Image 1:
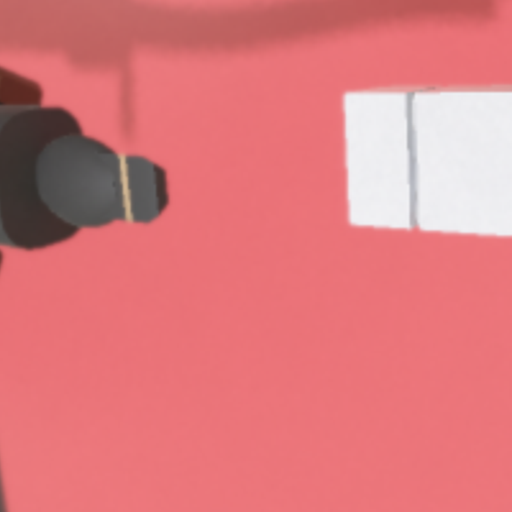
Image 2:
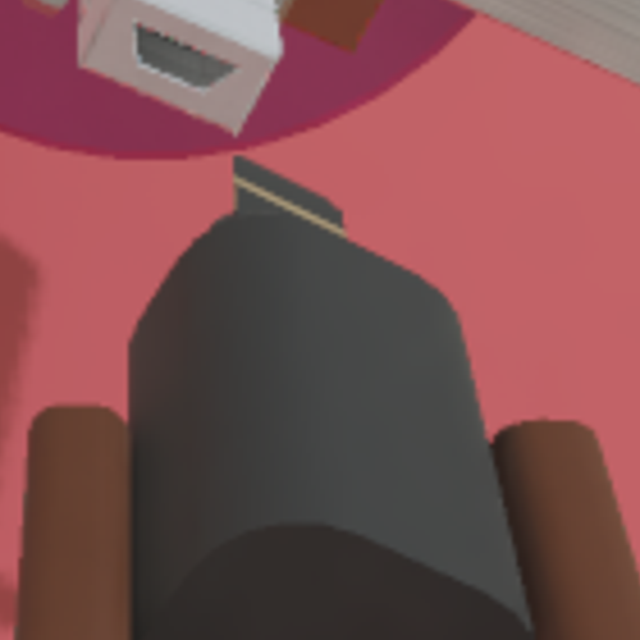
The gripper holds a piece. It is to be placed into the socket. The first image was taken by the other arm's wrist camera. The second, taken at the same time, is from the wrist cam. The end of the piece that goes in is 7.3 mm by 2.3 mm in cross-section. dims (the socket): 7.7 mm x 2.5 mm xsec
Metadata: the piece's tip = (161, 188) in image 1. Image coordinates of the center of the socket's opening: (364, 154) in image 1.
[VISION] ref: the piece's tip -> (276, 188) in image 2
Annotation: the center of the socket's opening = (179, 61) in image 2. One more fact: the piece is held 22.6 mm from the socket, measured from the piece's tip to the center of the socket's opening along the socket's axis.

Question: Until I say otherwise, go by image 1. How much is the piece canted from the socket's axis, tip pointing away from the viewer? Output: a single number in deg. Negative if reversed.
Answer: 0
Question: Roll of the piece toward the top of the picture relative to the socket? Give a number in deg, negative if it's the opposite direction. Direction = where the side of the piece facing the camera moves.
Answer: -4
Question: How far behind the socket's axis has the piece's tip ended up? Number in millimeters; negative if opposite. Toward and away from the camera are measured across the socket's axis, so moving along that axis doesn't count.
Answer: -3
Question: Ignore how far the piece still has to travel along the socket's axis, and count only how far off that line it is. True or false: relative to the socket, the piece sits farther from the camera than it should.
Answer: False
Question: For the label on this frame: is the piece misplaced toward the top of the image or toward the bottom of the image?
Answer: Bottom
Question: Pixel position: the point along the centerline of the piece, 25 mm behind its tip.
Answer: (9, 174)
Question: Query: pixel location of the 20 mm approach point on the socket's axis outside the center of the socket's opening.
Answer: (204, 147)
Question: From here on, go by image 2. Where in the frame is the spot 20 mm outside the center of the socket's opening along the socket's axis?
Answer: (184, 200)
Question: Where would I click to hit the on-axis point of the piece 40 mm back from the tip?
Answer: (324, 607)
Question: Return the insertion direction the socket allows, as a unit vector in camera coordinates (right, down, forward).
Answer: [0.01, -0.55, 0.83]
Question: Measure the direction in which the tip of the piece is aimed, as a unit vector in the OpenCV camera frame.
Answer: [0.01, -0.55, 0.83]
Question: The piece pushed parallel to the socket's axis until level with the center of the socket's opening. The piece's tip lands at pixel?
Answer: (258, 32)
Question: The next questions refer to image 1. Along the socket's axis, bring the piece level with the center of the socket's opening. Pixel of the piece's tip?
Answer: (341, 202)
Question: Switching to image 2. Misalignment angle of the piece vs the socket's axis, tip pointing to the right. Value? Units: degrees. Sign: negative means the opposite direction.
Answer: 0
